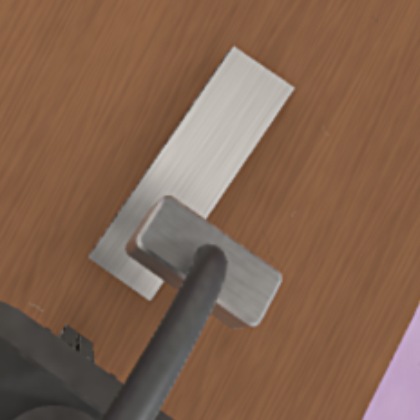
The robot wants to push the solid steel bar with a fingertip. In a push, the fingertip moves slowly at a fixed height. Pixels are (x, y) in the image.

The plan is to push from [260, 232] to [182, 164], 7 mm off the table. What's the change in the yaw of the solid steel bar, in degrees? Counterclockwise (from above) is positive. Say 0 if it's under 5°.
0
